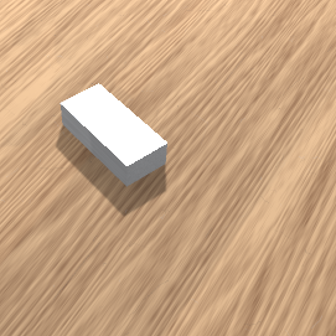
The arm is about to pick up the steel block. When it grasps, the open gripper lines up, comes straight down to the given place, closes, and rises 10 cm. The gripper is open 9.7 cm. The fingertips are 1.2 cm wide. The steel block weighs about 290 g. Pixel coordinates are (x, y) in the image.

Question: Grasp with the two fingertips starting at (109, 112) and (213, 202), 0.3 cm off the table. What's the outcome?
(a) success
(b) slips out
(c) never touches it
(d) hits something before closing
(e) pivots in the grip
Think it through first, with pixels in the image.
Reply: Way in: a finger hits the steel block at (102, 99).
Answer: d
